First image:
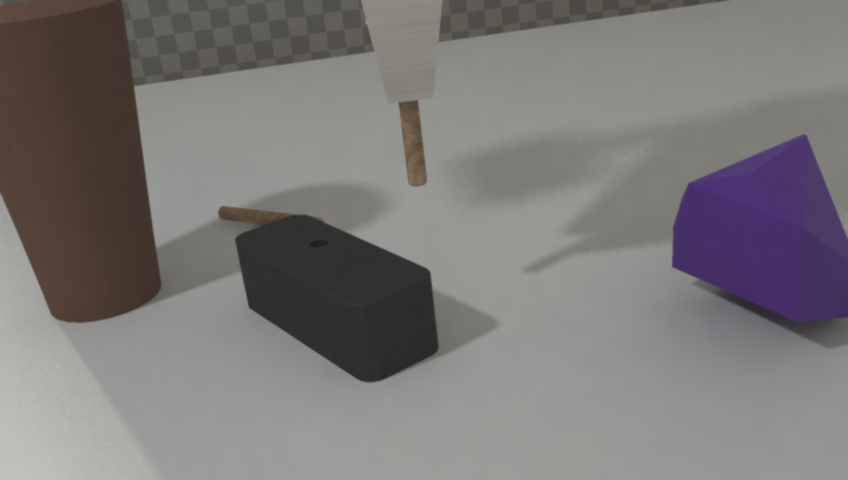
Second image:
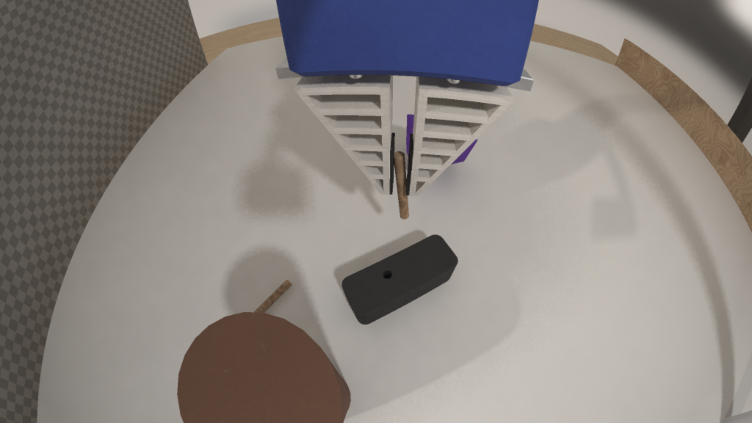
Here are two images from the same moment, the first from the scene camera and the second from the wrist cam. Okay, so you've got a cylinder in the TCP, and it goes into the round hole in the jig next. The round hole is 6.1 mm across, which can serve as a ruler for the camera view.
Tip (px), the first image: (418, 184)
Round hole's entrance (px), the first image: (319, 243)
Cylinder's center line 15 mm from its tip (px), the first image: (412, 136)
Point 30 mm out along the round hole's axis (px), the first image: (304, 153)
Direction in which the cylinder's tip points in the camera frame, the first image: [0.11, 0.95, 0.29]
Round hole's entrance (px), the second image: (387, 274)
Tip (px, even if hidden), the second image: (404, 216)
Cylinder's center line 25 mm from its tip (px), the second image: (402, 190)
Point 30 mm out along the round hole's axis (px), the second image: (387, 251)
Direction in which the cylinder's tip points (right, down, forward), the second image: [0.13, 0.61, 0.78]
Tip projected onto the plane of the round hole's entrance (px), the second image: (403, 232)
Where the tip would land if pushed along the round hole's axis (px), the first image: (424, 240)
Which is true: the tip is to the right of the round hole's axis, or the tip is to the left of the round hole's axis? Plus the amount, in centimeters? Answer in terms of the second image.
0.85 cm right
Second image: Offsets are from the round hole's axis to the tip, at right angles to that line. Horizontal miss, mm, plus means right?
8.5 mm
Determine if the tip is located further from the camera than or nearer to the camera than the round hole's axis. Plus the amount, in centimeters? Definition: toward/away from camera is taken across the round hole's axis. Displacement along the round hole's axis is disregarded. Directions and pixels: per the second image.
3.32 cm further
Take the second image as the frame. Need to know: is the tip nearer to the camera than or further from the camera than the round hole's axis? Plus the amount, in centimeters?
3.32 cm further
